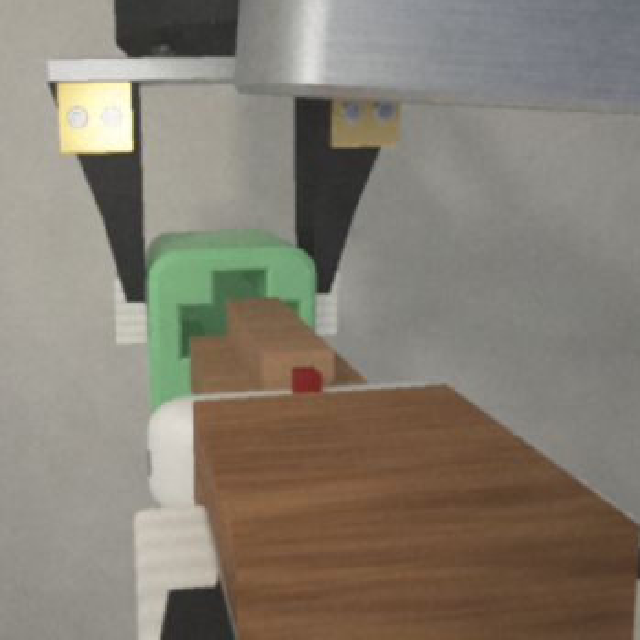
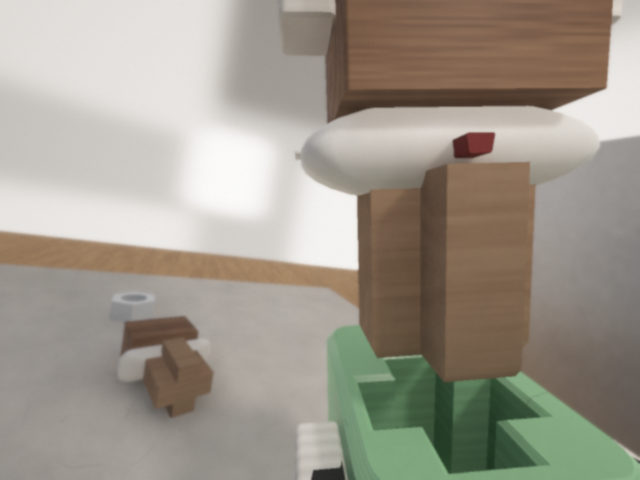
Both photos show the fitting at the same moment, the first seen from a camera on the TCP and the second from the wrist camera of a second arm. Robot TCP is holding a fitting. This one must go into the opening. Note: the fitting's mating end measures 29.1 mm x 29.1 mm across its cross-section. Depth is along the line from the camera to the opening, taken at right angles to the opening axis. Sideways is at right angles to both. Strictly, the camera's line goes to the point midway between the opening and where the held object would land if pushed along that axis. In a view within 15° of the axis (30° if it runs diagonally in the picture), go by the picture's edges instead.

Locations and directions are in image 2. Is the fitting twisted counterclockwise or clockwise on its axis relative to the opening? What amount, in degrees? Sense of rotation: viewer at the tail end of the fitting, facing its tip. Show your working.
Across its tip, its midline runs from (369, 343) to (501, 334)
Matched to the opening, that would run from (369, 343) to (501, 334)
So it's rolled about 0°
Final answer: 0 deg
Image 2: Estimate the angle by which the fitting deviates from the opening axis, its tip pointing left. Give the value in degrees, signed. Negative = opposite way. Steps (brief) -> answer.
Tip at (436, 338)
50 mm back along its center line: (438, 77)
If it were straight, that would be at (443, 76)
The difference has a component of 5.2 px left
At about 6.07 px/mm, that's 5.2 / 6.07 = 0.9 mm
Its tail end leans asin(0.9 / 50) = 1° that way, so its tip points right
Final answer: -1
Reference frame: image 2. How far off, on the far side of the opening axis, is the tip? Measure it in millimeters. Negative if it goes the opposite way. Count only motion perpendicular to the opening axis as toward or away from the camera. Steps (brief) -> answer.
Image 2: tip at (436, 338), opening at (440, 393)
Image 1: tip at (250, 356), opening at (242, 331)
Let g be the gap along the axis, d the offset away from image 2's camera, and s the offset to the right in image 2
s ≈ -1.0 mm
In image 2 it looks 9.8 mm out along the axis: 0.84 g + 0.55 d + 0.01 s = 9.8
In image 1 it looks -1.4 mm across the axis (right is positive): -0.85 d - 0.53 s = -1.4
Solving: g = 10.2 mm, d = 2.3 mm
Final answer: 2.3
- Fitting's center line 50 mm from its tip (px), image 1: (342, 505)
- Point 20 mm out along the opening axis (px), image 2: (443, 295)
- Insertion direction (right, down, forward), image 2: [0.02, 0.99, 0.11]
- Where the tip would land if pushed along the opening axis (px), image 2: (435, 385)
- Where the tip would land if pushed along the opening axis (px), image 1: (241, 340)
